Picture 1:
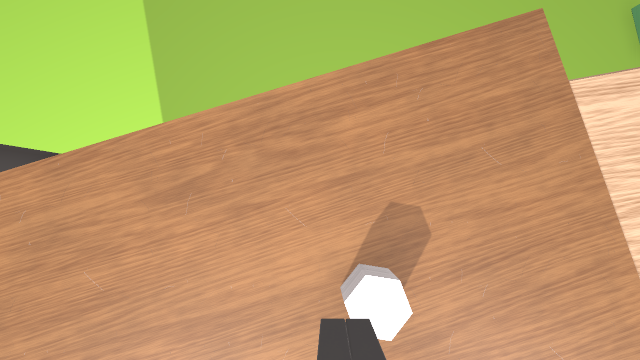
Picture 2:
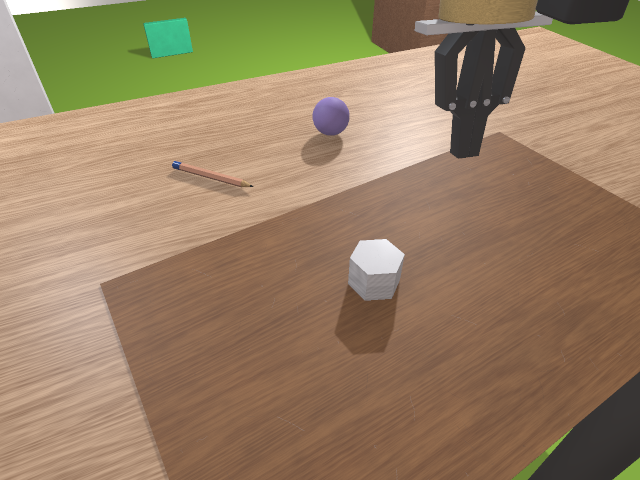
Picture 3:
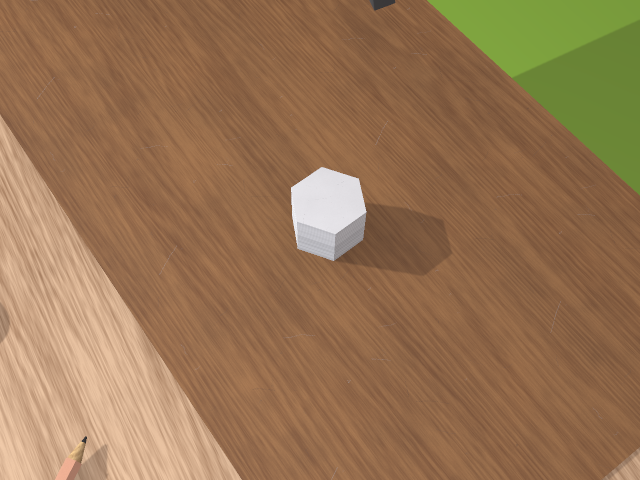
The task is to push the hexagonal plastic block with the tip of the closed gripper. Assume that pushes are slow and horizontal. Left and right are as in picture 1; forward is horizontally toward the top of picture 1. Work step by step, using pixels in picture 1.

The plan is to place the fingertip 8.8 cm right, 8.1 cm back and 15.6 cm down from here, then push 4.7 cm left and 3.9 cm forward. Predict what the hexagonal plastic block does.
Center of mass: [373, 299]
Path: [430, 345] to [375, 299]
The line of the push goes through the center of mass.
That leaves almost no lever to turn it.
Answer: It slides along with almost no turn.
